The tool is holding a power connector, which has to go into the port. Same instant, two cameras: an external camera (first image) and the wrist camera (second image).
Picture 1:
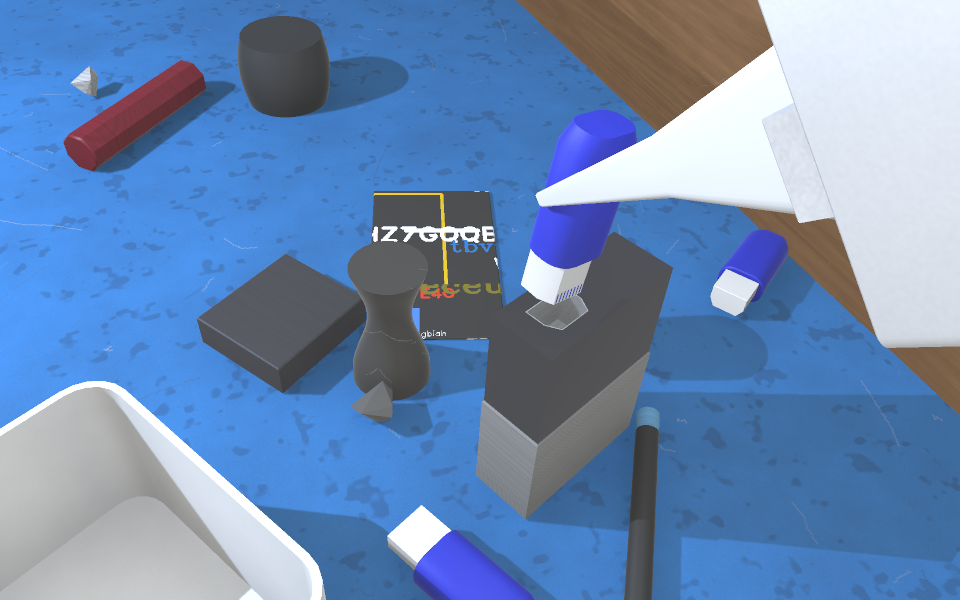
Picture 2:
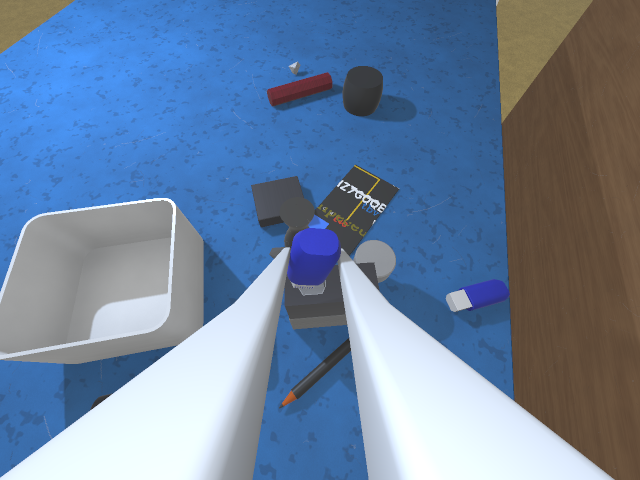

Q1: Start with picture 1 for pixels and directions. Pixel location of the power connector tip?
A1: (553, 288)
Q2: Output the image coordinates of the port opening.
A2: (559, 309)
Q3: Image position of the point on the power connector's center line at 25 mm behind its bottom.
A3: (574, 220)
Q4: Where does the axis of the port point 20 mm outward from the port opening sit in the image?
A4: (567, 262)
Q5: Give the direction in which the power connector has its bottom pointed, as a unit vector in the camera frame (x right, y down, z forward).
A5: [-0.18, 0.75, 0.63]
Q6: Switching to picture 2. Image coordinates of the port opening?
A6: (311, 284)
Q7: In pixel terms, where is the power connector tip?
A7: (303, 279)
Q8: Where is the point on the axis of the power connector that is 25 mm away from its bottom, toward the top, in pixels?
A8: (309, 265)
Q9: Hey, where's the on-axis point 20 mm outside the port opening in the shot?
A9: (311, 274)
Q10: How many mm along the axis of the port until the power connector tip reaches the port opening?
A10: 12 mm
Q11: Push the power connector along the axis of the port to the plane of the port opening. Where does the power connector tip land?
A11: (304, 285)
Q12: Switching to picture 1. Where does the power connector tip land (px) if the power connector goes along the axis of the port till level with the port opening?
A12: (548, 316)
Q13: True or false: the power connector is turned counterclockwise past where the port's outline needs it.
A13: False
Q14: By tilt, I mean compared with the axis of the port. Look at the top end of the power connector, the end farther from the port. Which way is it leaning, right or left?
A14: Right
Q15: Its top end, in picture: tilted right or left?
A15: right
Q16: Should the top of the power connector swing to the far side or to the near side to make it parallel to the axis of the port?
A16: Near side
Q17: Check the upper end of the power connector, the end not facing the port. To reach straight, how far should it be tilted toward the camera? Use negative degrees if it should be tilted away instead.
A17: 6°
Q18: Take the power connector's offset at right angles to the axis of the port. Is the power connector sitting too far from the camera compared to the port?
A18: No
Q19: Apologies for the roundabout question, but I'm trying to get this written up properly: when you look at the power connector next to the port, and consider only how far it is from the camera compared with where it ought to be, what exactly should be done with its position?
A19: Move it farther from the camera
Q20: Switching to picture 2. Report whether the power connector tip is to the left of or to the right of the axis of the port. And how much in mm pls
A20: Left, 5 mm
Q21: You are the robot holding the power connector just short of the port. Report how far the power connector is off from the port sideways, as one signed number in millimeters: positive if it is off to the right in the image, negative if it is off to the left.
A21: -5 mm
